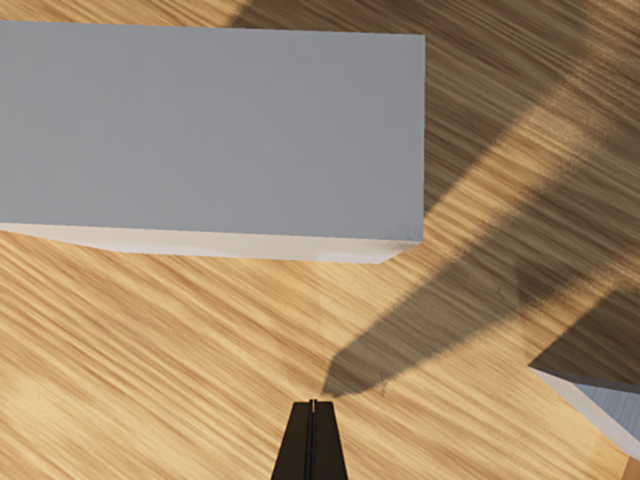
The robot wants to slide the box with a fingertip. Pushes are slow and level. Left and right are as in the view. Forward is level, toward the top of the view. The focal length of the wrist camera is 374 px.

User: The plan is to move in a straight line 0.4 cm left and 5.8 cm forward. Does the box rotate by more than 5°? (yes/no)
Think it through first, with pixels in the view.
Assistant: The push goes from (313, 411) to (301, 210).
In the view, it goes mostly up.
The center of mass is at (231, 171). Projected to the push's height, it's at (247, 192).
The push's line passes right of the center of mass.
Pushing up, right of the center of mass, turns it counterclockwise.
Answer: yes
